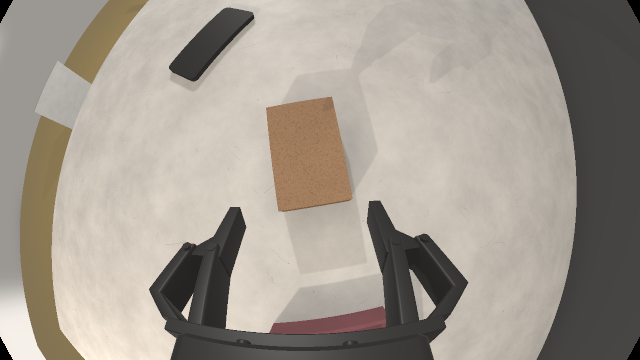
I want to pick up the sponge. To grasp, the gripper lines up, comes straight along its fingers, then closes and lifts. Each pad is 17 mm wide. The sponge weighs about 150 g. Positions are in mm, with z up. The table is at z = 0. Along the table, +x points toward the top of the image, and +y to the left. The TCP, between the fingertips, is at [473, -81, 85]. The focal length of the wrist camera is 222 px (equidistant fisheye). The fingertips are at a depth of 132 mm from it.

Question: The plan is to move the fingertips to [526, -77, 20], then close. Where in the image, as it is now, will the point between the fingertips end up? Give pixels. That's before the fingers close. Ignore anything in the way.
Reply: [305, 158]

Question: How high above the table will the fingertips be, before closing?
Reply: 20 mm

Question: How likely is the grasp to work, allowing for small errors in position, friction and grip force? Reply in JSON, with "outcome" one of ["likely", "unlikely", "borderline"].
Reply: {"outcome": "borderline"}
